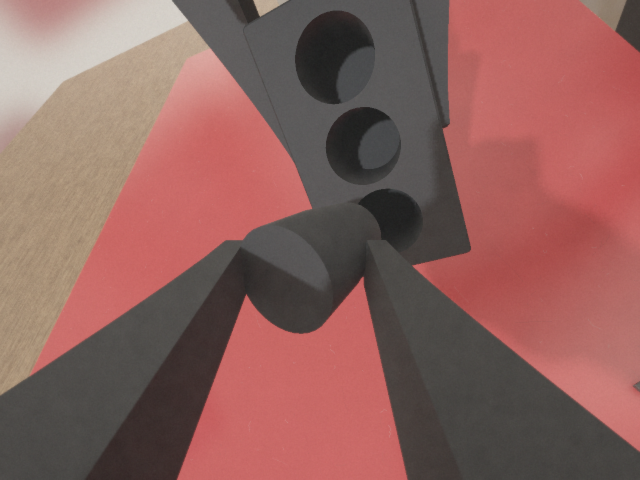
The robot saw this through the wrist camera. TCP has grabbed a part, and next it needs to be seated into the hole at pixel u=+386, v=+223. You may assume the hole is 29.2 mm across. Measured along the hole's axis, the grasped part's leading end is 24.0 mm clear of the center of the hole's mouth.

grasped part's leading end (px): [350, 234]
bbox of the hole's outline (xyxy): [352, 188, 422, 254]
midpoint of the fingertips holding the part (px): [306, 261]
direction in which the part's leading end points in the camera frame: [0.51, -0.33, 0.79]
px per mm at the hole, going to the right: 2.4
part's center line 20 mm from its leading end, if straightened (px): [341, 257]
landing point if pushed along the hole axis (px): [357, 214]
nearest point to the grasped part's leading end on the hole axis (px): [384, 244]

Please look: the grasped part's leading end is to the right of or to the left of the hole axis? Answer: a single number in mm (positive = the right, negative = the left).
-12.6

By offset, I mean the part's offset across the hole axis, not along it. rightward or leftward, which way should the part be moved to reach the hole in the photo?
rightward

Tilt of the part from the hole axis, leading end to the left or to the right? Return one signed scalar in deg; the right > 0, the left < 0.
19

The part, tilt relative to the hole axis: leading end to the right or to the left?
right

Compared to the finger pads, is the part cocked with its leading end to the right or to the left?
right

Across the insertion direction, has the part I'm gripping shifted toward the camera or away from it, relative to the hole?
It has shifted toward the camera.

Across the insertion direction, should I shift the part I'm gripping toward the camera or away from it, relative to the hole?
I should shift it away from the camera.
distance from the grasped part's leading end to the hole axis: 12.6 mm
